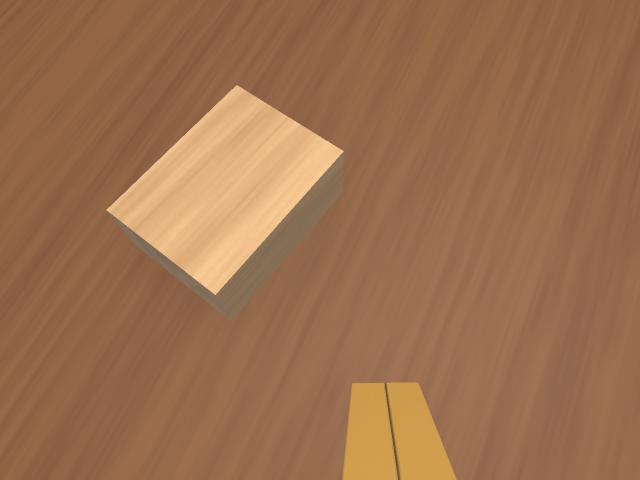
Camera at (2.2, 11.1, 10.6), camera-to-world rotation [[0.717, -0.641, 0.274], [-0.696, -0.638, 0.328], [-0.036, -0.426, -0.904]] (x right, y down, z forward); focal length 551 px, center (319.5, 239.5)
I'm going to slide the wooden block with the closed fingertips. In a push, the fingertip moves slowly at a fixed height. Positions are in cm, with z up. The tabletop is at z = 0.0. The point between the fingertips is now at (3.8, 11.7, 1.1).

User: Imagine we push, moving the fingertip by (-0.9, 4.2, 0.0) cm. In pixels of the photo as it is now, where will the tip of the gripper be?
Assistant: (188, 268)

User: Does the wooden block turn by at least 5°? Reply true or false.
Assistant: true
